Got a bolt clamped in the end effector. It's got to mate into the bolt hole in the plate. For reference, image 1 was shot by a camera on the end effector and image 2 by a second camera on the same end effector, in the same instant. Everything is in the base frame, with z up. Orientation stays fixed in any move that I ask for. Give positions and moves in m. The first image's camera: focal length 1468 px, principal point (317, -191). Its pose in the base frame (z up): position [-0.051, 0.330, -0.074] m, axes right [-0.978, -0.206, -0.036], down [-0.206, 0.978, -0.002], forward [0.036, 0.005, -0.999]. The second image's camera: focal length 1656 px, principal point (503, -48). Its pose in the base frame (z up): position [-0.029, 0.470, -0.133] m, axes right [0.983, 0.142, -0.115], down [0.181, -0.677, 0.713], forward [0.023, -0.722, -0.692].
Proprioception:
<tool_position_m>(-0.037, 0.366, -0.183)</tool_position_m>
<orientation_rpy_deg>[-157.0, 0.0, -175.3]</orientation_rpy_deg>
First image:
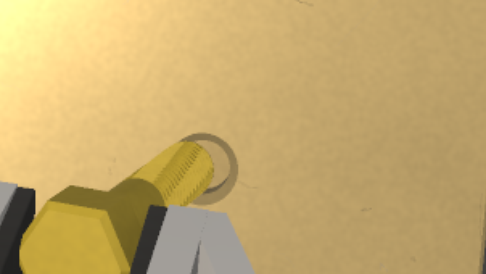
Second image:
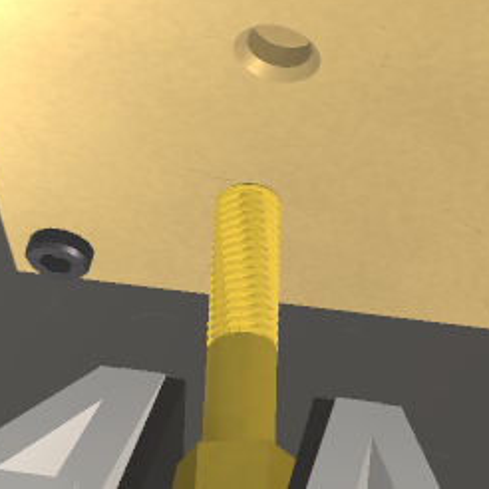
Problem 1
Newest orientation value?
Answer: [-157.0, 0.0, -175.3]

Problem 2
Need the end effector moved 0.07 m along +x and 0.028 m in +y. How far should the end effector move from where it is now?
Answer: (0.070, 0.028, 0.000)

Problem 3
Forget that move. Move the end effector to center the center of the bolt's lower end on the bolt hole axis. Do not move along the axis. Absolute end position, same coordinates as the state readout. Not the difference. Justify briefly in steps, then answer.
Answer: Now at (-0.037, 0.366, -0.183)
Move by (0.000, 0.003, 0.000)
x: -0.037 + 0.000 = -0.037
y: 0.366 + 0.003 = 0.369
z: -0.183 + 0.000 = -0.183
Final answer: (-0.037, 0.369, -0.183)
